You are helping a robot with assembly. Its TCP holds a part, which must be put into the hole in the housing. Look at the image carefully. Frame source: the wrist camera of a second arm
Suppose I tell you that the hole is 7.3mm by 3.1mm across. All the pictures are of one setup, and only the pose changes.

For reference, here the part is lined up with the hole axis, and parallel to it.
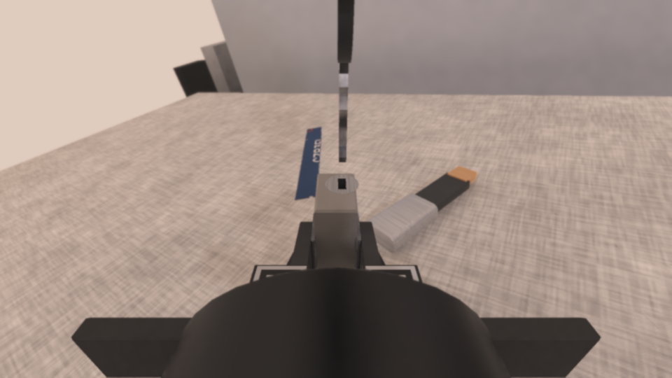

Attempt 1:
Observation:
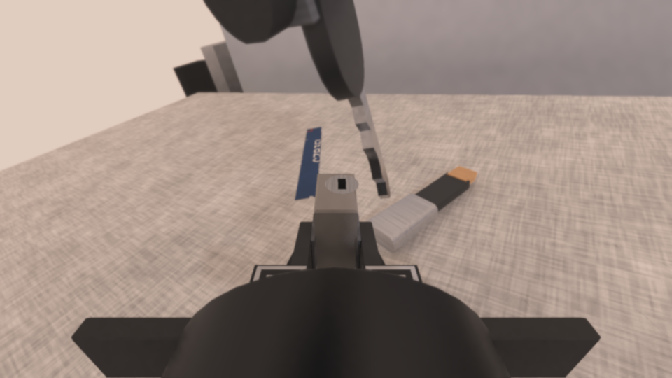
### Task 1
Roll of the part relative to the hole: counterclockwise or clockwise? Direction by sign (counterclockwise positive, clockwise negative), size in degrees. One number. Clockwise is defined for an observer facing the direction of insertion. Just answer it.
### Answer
-11

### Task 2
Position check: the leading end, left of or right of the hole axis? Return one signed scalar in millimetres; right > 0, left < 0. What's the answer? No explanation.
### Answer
14.6

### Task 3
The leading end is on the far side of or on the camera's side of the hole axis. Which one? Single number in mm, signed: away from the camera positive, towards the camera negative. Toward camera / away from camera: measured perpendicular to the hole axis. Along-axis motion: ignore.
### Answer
-21.8
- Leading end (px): (385, 195)
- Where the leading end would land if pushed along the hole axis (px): (381, 225)
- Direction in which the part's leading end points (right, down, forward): [0.31, 0.70, 0.65]
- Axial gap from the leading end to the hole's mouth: 11.9 mm
